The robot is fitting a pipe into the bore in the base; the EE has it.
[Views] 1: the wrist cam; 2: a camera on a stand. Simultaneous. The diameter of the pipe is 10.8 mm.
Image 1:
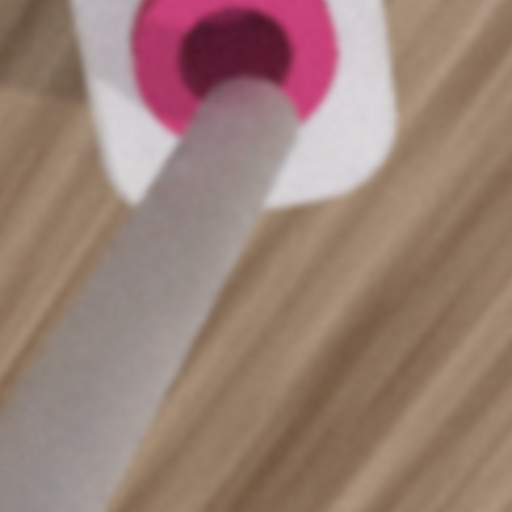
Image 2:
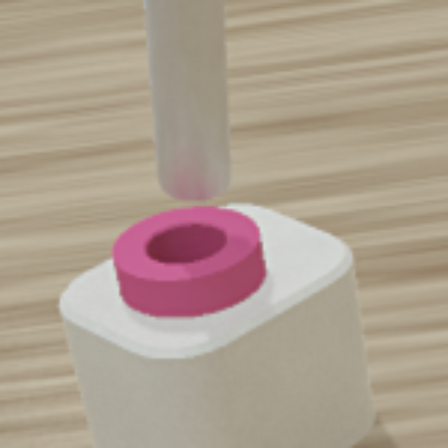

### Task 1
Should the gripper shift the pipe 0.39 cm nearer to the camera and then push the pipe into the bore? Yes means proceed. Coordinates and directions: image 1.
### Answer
No. Tilt the pipe's back end 16° to the right and 6° further from the camera, pivoting on its tip. Then make that move, and guide it straight in.
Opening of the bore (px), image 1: (235, 59)
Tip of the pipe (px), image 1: (248, 124)
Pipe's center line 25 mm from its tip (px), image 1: (193, 218)
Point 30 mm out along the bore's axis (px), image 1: (259, 178)
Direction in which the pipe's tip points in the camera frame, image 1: [0.40, -0.43, 0.81]
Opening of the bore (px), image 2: (185, 242)
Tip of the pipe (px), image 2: (194, 176)
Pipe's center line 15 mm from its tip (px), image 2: (189, 94)
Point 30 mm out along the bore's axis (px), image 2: (148, 49)
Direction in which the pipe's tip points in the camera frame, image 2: [-0.06, 0.56, 0.83]
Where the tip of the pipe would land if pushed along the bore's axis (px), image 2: (204, 231)
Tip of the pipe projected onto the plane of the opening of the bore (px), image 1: (242, 91)
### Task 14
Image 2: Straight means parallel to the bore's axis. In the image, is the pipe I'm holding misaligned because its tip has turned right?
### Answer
No
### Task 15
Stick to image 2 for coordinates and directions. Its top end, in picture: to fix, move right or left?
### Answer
left
